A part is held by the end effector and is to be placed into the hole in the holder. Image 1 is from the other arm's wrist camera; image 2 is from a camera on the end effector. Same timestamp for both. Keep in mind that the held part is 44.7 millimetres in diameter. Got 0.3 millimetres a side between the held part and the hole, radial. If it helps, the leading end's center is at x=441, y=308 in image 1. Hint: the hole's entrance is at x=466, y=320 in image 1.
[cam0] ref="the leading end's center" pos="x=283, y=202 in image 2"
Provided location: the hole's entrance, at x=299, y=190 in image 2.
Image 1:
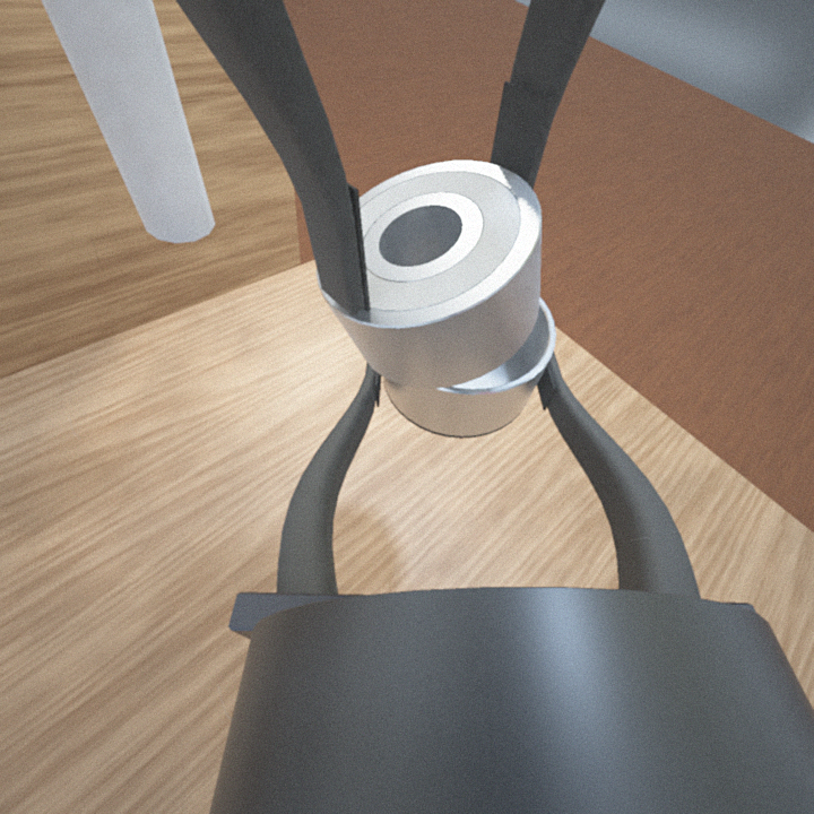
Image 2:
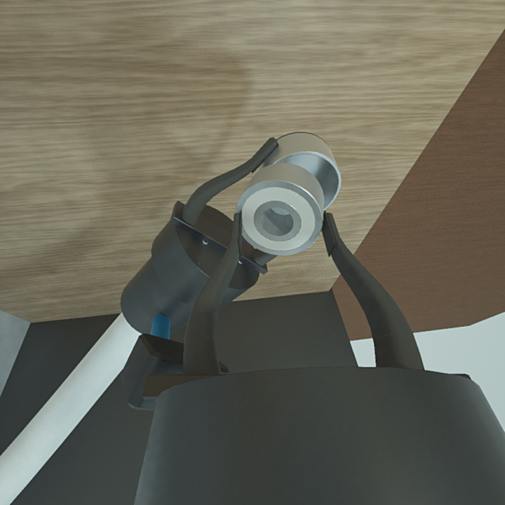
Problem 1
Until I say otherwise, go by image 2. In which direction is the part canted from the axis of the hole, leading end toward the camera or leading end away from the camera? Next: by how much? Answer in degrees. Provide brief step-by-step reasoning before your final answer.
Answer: Leading end at x=283, y=202
20 mm back along its center line: x=277, y=220
If it were straight, that would be at x=286, y=226
The difference has a component of 5.9 px toward the camera
At about 1.41 px/mm, that's 5.9 / 1.41 = 4.2 mm
Its rear end leans asin(4.2 / 20) = 12° that way, so its leading end points away from the camera
Answer: away, 12°

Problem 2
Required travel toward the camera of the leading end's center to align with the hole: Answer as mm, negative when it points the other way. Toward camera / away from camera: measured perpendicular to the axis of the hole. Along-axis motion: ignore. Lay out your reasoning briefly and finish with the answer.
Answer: Image 2: leading end at x=283, y=202, hole at x=299, y=190
Image 1: leading end at x=441, y=308, hole at x=466, y=320
Let g be the gap along the axis, d the offset away from image 2's camera, and s the offset to the right in image 2
s ≈ -10.3 mm
In image 2 it looks 3.8 mm out along the axis: 0.6 g + 0.8 d + 0.05 s = 3.8
In image 1 it looks 1.9 mm out along the axis: 0.71 g - 0.24 d + 0.66 s = 1.9
Solving: g = 11.2 mm, d = -3.0 mm
Answer: -3.0

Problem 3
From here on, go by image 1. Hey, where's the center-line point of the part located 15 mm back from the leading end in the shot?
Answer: x=427, y=259

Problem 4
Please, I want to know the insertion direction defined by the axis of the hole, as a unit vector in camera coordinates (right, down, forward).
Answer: [-0.01, 0.53, 0.85]

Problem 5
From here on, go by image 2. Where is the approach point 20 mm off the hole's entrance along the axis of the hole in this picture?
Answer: x=304, y=212

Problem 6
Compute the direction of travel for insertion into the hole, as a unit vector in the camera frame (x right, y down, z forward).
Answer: [0.00, -0.77, 0.64]

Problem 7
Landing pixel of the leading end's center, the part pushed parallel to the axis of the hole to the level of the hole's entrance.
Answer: x=281, y=190

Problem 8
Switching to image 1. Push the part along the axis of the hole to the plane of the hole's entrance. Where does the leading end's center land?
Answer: x=438, y=339

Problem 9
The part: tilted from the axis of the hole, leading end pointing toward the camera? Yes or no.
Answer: no

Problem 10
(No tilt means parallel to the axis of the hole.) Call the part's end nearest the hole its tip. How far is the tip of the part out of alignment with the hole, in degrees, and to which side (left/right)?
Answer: 16 degrees, right

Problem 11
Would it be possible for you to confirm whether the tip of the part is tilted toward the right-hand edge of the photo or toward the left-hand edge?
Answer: It is tilted toward the right-hand edge.
